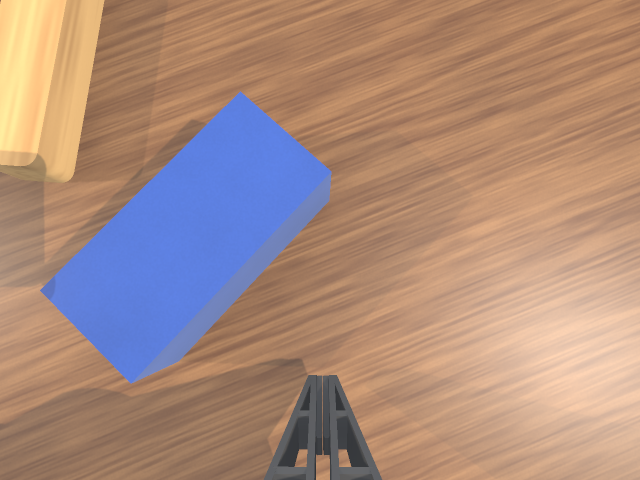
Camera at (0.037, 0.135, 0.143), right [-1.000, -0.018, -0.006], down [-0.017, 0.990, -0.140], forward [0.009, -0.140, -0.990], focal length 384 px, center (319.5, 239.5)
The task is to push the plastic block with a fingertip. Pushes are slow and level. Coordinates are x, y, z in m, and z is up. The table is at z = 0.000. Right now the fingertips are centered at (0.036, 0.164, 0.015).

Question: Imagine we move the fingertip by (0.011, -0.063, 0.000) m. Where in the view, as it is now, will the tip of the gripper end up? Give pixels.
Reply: (292, 191)

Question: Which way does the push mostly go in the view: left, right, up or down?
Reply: up

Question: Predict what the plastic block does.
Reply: It slides, and turns counterclockwise by about 15° (seen from above).

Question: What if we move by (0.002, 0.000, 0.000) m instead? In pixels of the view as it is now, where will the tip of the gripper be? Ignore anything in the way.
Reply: (315, 382)

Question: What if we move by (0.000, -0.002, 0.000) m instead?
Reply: (322, 376)

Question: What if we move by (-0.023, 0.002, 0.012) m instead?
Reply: (400, 400)

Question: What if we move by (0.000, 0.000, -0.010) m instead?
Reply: (322, 376)
